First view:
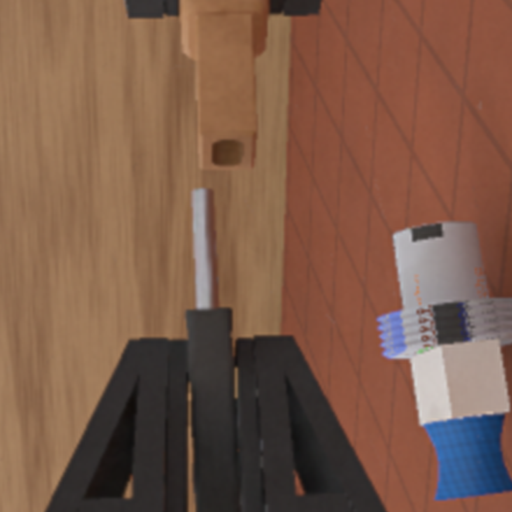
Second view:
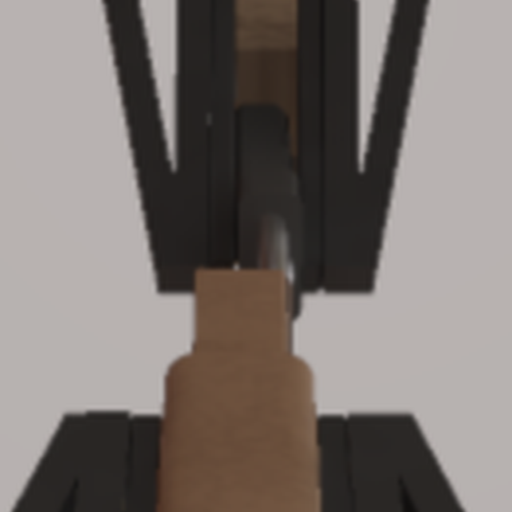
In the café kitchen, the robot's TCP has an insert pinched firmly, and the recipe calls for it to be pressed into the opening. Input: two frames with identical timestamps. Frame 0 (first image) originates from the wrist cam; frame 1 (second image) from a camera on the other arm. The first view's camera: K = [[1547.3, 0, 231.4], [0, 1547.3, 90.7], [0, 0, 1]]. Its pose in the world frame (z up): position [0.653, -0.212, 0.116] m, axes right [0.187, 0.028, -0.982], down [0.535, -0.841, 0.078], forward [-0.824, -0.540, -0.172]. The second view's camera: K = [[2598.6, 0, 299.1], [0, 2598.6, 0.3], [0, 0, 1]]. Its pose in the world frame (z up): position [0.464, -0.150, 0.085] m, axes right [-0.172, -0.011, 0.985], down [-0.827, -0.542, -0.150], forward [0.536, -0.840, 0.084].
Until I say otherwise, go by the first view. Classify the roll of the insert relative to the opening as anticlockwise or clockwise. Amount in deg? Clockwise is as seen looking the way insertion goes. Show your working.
Across its leading end, its midline runs from (192, 195) to (213, 194)
Matched to the opening, that would run from (192, 195) to (213, 194)
So it's rolled about 0°
Answer: 0°

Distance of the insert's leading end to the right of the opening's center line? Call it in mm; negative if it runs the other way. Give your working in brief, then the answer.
Leading end at (202, 194), opening at (227, 153)
Gap along the axis ≈ 3.8 mm
Pushed straight in, it lands at (202, 157)
Its miss has a component of 25.0 px to the left
Scale that way ≈ 10.42 px/mm
Offset = 25.0 / 10.42 = 2.4 mm
Answer: -2.4

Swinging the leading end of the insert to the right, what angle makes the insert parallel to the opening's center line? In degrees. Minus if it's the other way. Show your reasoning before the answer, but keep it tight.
Leading end at (202, 194)
20 mm back along its center line: (212, 408)
If it were straight, that would be at (206, 404)
The difference has a component of 6.6 px to the right
At about 10.96 px/mm, that's 6.6 / 10.96 = 0.6 mm
Its tail end leans asin(0.6 / 20) = 2° that way, so its leading end points to the left
Answer: 2

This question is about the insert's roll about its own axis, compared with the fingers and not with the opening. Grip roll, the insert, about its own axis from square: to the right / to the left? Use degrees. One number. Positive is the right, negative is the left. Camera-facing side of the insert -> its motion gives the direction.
1

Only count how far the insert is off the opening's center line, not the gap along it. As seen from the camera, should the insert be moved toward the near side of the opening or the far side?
near

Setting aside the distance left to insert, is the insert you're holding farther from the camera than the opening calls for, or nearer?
Farther

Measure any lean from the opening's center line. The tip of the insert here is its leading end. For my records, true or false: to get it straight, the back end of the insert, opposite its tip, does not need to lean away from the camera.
True

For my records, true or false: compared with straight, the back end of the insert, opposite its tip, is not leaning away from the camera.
False
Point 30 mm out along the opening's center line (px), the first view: (234, 472)
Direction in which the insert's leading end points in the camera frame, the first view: [-0.05, -0.97, 0.25]
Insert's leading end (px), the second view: (277, 319)
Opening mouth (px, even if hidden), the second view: (239, 337)
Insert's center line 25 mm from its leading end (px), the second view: (262, 194)
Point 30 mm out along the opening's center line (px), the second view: (241, 130)
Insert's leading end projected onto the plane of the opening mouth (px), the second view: (278, 350)

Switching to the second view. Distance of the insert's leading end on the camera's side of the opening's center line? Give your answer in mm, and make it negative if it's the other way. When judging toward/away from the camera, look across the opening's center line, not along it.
-0.9
